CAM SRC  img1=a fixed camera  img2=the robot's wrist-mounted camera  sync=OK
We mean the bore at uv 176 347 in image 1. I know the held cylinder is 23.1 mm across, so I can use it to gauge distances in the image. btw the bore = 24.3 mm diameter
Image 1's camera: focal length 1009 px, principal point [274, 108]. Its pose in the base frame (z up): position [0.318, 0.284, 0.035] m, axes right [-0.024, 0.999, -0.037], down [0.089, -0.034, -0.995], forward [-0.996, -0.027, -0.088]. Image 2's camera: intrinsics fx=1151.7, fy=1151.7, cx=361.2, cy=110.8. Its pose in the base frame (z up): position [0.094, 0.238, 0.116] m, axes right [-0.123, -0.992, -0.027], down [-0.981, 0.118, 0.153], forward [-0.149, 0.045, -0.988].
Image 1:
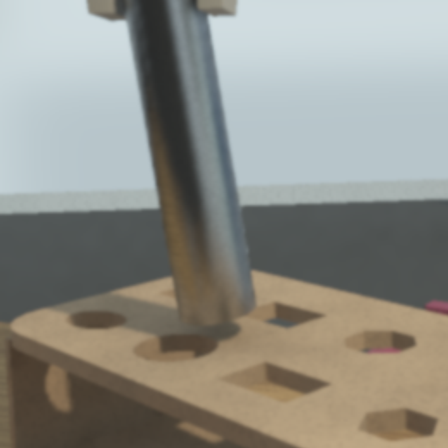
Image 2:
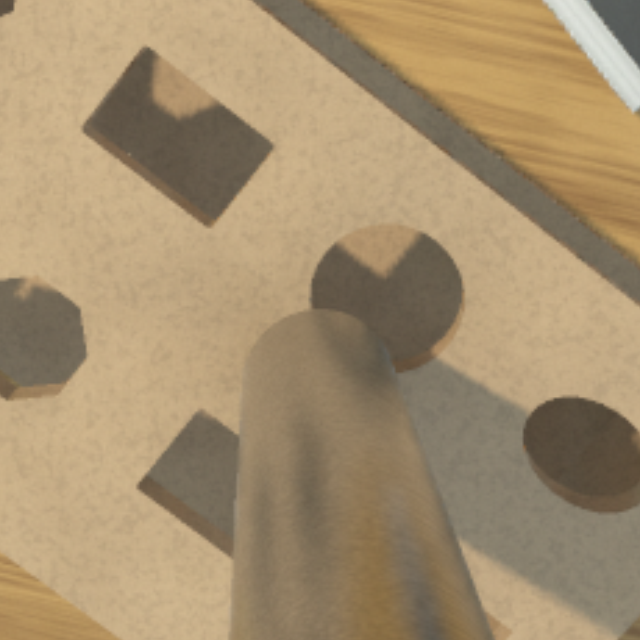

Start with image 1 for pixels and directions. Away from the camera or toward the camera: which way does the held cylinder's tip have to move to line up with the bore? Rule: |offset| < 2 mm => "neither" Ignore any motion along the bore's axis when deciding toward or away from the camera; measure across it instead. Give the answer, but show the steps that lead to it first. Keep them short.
Image 1: tip at [218, 310], bore at [176, 347]
Image 2: tip at [318, 383], bore at [387, 299]
Let g be the gap along the axis, d the offset away from image 1's camera, and s the offset to the right in image 1
s ≈ 12.6 mm
In image 1 it looks 9.7 mm out along the axis: 0.95 g + 0.31 d - 0.01 s = 9.7
In image 2 it looks 12.8 mm out along the axis: 0.31 g + 0.92 d + 0.23 s = 12.8
Solving: g = 7.7 mm, d = 8.2 mm
Answer: toward
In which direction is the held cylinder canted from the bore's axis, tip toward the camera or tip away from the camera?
away
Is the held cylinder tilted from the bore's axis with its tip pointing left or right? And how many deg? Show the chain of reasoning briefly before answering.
Tip at [218, 310]
50 mm back along its center line: [189, 145]
If it were straight, that would be at [210, 141]
The difference has a component of 21.8 px left
At about 3.47 px/mm, that's 21.8 / 3.47 = 6.3 mm
Its back end leans asin(6.3 / 50) = 7° that way, so its tip points right
Answer: right, 7 deg
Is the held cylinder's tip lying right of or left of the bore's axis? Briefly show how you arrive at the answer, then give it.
Tip at [218, 310], bore at [176, 347]
Gap along the axis ≈ 7.6 mm
Pushed straight in, it lands at [219, 335]
Its miss has a component of 43.5 px right
Scale that way ≈ 3.46 px/mm
Offset = 43.5 / 3.46 = 12.6 mm
Answer: right
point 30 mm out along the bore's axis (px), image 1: [171, 243]
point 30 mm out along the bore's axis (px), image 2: [385, 371]
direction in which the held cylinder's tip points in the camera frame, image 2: [-0.09, -0.09, 0.99]
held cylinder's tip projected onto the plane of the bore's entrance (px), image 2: [321, 365]
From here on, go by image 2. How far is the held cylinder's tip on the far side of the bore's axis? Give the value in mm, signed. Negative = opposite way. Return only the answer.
11.8
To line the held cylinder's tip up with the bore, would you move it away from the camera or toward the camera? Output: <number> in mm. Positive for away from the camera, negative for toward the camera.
-11.8
